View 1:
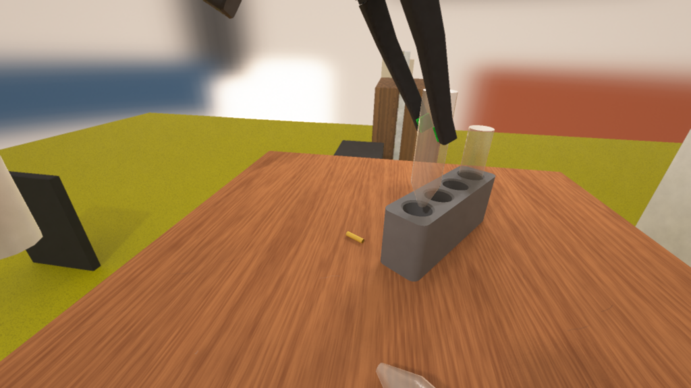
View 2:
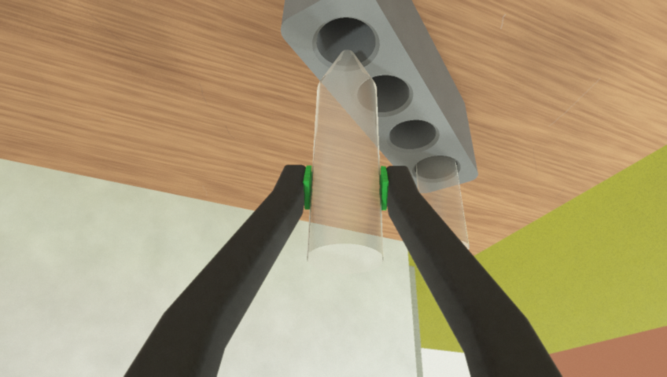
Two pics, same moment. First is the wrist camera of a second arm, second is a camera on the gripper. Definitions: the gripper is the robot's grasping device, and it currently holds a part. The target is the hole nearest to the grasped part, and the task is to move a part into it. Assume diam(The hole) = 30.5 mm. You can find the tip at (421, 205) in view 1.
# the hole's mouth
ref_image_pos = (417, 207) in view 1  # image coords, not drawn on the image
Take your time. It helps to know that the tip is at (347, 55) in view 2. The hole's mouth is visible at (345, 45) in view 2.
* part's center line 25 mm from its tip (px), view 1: (425, 183)
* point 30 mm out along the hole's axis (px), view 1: (421, 181)
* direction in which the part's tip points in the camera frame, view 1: [-0.02, 0.90, 0.44]
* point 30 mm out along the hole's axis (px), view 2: (345, 87)
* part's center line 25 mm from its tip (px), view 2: (346, 90)
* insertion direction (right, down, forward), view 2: [0.02, -0.84, 0.54]
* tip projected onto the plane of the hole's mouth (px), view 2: (347, 53)
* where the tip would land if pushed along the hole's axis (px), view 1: (421, 207)
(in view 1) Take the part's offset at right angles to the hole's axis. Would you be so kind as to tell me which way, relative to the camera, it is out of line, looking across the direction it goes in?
Away from the camera
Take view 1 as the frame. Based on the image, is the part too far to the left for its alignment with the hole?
No
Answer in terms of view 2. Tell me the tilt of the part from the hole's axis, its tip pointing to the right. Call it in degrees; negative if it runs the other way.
0.0
